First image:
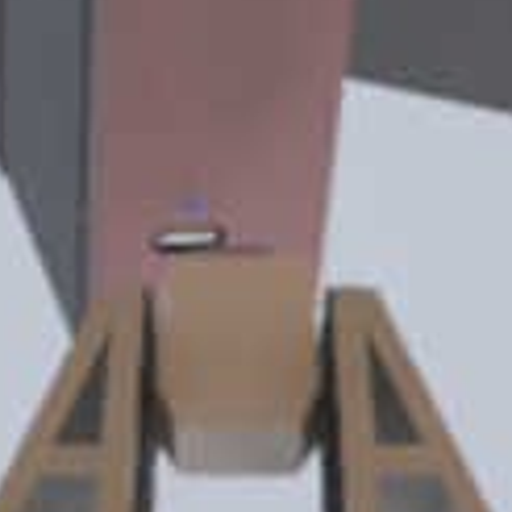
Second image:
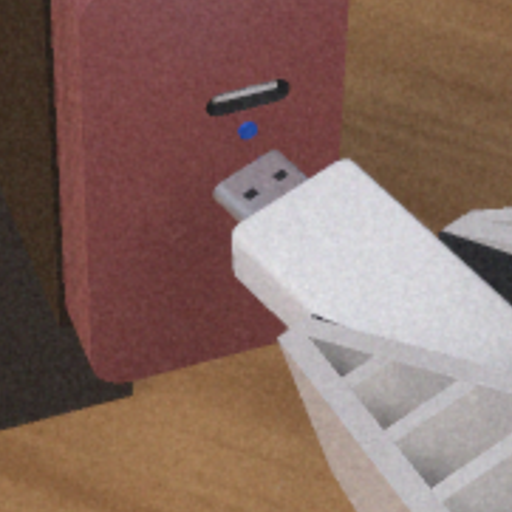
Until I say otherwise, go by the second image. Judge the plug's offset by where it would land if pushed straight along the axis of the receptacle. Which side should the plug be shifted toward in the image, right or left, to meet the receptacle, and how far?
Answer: Right, 3.5 mm
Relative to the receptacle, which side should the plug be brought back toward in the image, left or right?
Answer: Right
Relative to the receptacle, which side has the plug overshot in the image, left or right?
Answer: Left
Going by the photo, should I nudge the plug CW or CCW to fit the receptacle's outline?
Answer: Nudge it 4.6° CW.
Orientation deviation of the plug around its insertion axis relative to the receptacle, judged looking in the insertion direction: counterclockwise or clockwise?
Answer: counterclockwise
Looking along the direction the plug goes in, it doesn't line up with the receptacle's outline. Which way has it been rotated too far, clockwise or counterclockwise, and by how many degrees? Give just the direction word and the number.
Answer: counterclockwise 4.6
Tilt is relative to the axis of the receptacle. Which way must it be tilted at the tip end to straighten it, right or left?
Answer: right
